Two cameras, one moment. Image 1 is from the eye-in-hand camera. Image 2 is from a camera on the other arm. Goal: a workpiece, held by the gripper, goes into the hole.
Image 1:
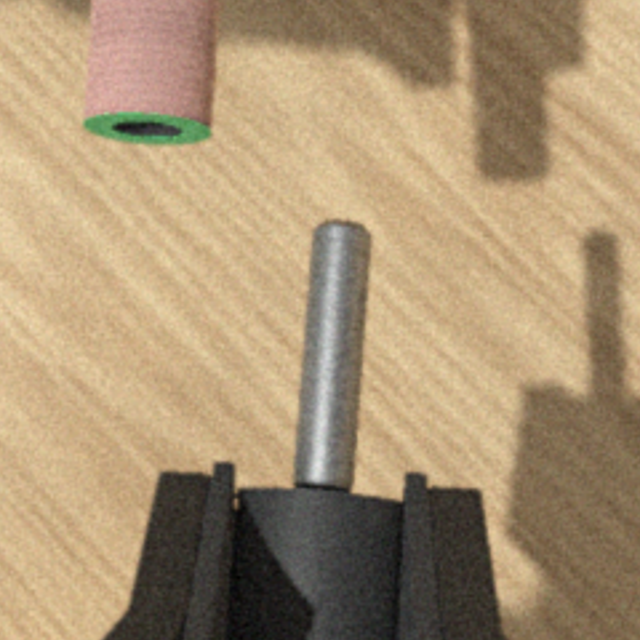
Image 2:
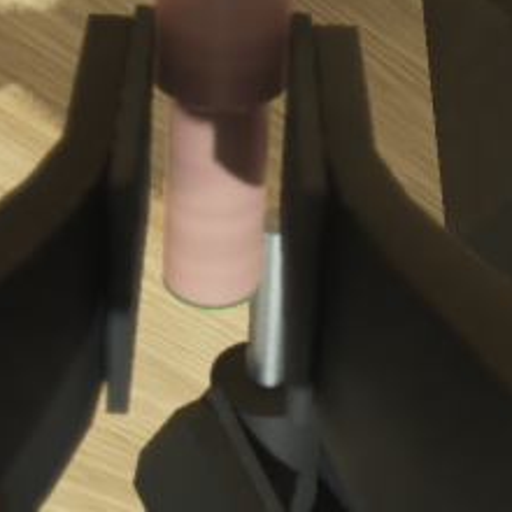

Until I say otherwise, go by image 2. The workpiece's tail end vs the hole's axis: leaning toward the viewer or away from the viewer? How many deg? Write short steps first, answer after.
Tip at (275, 216)
20 mm back along its center line: (265, 394)
If it were straight, that would be at (265, 386)
The difference has a component of 7.8 px toward the viewer
At about 7.62 px/mm, that's 7.8 / 7.62 = 1.0 mm
Its tail end leans asin(1.0 / 20) = 3° that way, so its tip points away from the viewer
So: Toward, 3 degrees

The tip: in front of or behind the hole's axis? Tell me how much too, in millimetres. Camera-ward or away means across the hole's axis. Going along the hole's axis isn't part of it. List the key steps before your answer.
Image 2: tip at (275, 216), hole at (211, 275)
Image 1: tip at (342, 224), hole at (147, 129)
Let g be the gap along the axis, d the offset away from image 2's camera, and s the offset to the right in image 2
s ≈ 5.3 mm
In image 2 it looks -5.5 mm out along the axis: 0.77 g - 0.63 d + 0.02 s = -5.5
In image 1 it looks 5.3 mm out along the axis: 0.97 g + 0.17 d - 0.17 s = 5.3
Solving: g = 4.0 mm, d = 13.8 mm
So: Behind, 13.8 mm
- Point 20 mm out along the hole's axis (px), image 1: (125, 448)
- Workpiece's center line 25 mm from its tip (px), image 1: (313, 607)
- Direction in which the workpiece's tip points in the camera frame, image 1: [0.09, -0.97, 0.22]
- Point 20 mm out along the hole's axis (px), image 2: (203, 460)
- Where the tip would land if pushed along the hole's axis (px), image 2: (277, 179)
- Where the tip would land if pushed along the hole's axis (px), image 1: (345, 165)

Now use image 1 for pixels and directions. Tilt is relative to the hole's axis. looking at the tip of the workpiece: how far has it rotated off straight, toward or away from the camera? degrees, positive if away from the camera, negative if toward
+2°

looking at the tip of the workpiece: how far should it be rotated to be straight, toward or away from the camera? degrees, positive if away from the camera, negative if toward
-2°
